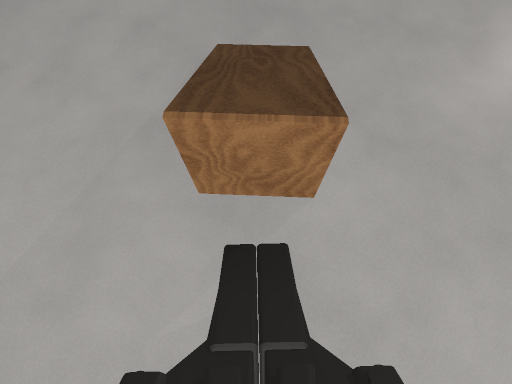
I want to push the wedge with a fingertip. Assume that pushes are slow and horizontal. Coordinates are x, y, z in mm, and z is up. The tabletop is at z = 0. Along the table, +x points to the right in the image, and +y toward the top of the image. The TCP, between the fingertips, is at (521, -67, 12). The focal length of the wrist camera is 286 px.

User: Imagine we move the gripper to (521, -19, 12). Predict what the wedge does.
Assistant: It slides along with almost no turn.
